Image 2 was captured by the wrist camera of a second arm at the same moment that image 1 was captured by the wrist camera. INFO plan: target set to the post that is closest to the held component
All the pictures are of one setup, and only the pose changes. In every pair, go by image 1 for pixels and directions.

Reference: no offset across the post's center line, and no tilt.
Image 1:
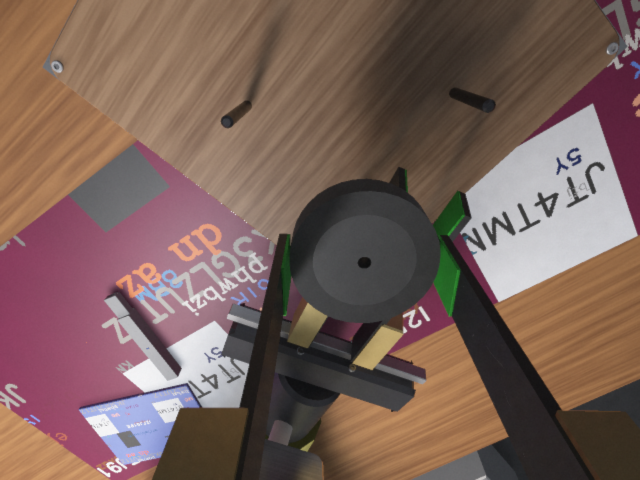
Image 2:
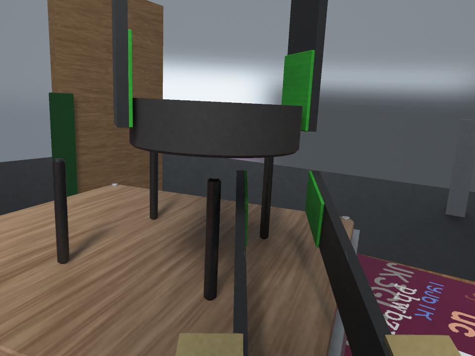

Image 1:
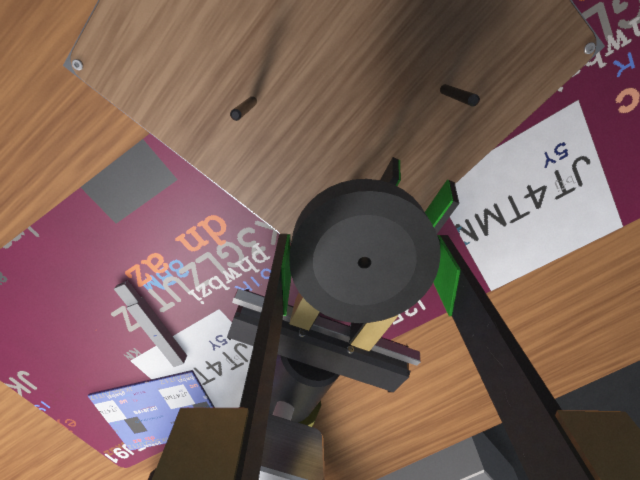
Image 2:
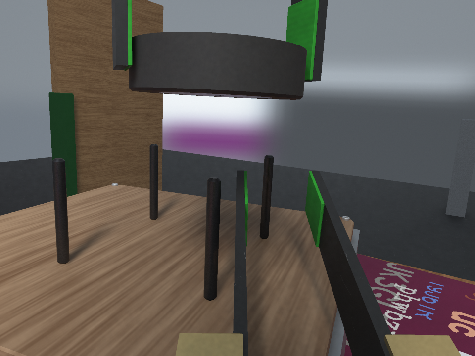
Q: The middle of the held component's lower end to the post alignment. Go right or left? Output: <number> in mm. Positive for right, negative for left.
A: 0.0
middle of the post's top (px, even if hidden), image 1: x=356, y=217
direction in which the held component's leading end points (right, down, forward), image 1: [0.00, -0.45, 0.89]
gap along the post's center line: 27.3 mm
